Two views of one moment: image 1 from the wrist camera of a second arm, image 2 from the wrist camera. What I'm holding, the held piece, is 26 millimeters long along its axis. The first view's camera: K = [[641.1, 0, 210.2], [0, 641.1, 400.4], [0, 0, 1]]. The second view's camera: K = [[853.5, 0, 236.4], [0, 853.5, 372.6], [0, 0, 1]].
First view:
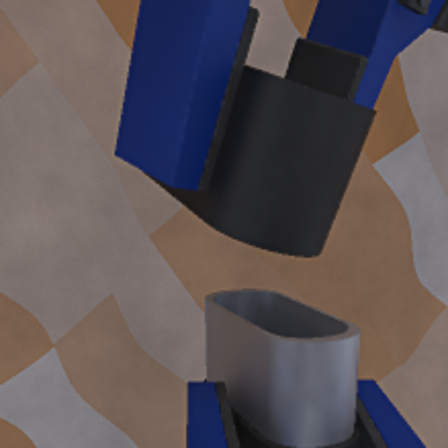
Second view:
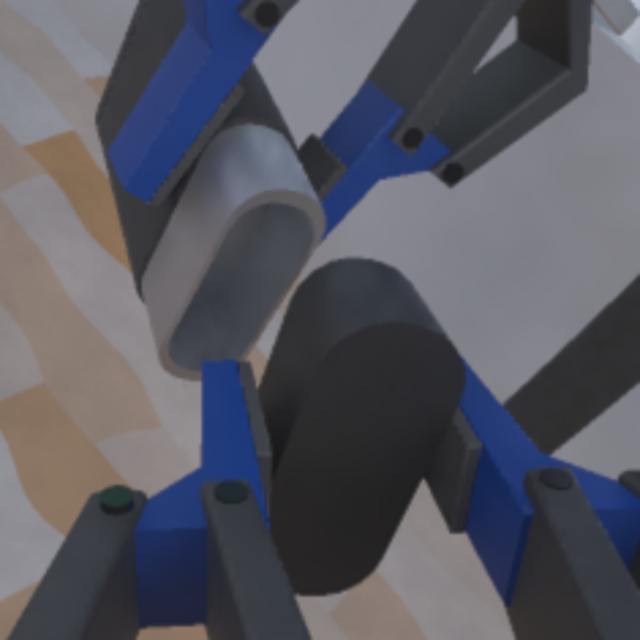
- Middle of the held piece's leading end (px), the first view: (222, 205)
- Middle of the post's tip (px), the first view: (274, 311)
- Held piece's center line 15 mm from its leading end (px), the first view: (245, 130)
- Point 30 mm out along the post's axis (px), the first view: (277, 170)
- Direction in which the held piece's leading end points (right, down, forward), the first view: [-0.29, 0.84, 0.46]
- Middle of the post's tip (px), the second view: (238, 294)
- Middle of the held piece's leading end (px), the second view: (322, 391)
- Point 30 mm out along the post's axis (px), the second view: (278, 405)
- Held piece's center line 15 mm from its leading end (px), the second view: (338, 435)
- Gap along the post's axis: 24 mm
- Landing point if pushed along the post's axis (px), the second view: (288, 308)
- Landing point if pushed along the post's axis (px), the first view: (223, 316)

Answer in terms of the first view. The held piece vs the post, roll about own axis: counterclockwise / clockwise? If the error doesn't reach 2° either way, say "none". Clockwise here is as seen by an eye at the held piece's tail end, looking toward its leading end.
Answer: Counterclockwise

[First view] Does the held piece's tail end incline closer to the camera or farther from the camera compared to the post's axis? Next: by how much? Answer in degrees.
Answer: 6° closer

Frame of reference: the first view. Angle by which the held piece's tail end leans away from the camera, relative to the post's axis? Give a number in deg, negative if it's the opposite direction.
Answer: -6

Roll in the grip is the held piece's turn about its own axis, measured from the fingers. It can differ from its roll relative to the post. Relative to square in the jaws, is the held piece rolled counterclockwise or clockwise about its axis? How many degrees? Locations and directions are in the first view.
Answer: 16° clockwise

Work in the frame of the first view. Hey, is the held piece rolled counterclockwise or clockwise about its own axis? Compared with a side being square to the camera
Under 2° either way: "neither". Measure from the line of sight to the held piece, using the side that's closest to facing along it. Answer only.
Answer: Counterclockwise

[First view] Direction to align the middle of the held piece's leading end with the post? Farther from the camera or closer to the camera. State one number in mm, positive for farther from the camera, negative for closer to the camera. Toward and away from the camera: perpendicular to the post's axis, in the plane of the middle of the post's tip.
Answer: 4

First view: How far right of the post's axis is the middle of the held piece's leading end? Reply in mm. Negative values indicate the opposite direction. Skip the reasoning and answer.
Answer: -11

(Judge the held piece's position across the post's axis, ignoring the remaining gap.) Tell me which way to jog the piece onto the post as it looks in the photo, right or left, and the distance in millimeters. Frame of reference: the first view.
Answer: Right, 11 millimeters

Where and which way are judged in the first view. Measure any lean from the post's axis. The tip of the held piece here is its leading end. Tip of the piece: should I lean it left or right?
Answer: Right.

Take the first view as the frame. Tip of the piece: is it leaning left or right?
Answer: Left.
